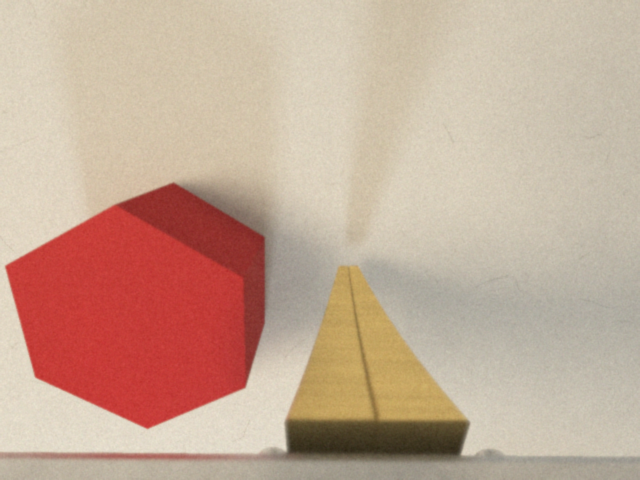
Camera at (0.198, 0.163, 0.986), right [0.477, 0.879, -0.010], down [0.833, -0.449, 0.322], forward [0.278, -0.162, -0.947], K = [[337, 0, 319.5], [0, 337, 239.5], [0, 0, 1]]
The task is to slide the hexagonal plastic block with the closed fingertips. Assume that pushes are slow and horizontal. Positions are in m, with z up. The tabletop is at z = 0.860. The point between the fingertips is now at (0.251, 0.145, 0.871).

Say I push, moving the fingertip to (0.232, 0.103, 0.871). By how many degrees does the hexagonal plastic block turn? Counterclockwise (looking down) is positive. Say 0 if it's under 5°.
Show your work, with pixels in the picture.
The push goes from (347, 281) to (227, 287).
In the picture, it goes mostly left.
The center of mass is at (161, 300). Projected to the push's height, it's at (170, 289).
The push's line passes through the center of mass.
Pushing left, through the center of mass, slides it with almost no turn.
Answer: 0
